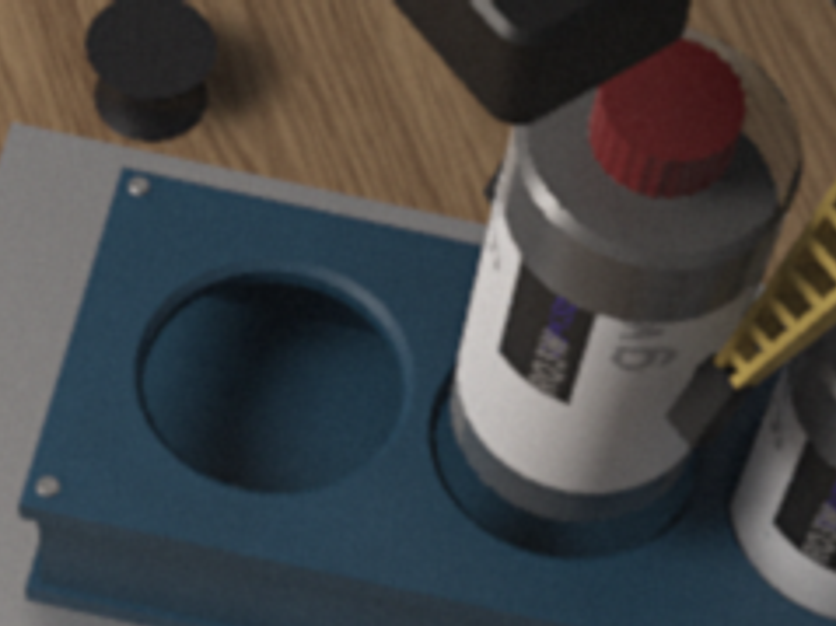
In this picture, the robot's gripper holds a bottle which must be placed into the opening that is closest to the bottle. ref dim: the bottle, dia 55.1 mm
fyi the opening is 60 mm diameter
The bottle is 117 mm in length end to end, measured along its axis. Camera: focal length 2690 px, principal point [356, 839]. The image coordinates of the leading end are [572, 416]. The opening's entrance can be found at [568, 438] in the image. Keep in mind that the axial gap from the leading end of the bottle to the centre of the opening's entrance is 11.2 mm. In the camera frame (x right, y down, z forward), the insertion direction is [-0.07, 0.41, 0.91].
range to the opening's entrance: 62.0 cm
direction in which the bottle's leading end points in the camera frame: [-0.08, 0.35, 0.93]
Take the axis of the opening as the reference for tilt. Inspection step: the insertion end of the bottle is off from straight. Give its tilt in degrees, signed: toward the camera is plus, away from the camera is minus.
-3°
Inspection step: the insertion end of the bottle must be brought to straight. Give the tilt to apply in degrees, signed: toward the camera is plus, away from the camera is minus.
3°
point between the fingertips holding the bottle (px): [594, 316]
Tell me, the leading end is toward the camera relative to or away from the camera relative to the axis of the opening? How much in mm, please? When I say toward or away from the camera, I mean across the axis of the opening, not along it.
toward, 1.3 mm
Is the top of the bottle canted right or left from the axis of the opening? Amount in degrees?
right, 1 degree
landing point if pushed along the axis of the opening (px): [565, 443]
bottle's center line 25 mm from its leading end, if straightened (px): [589, 352]
